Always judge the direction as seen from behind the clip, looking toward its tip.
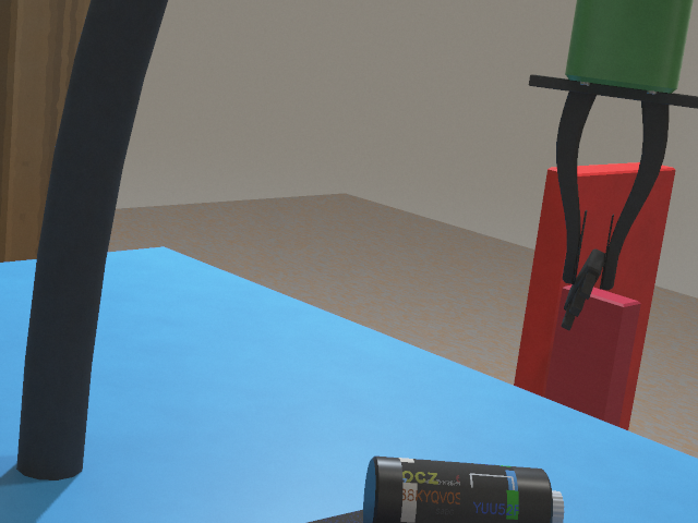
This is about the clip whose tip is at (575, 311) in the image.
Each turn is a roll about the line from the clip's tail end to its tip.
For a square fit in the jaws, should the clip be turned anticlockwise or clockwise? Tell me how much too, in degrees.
19 deg clockwise
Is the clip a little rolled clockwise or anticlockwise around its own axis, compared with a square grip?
anticlockwise
